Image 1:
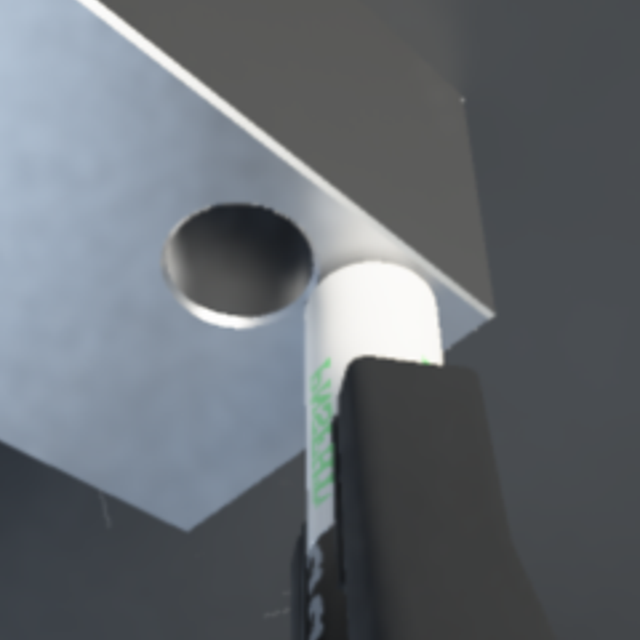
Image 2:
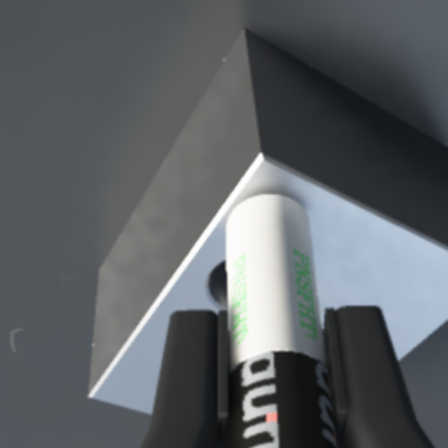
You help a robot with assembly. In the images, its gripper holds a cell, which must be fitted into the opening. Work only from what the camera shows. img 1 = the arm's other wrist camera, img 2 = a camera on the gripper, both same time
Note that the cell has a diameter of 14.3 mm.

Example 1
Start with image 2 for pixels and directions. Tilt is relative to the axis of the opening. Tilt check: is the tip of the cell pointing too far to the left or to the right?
right
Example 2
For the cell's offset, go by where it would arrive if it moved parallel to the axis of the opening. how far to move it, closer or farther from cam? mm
farther, 14.3 mm
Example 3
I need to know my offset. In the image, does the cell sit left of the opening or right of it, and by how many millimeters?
Right of it, 4.8 mm
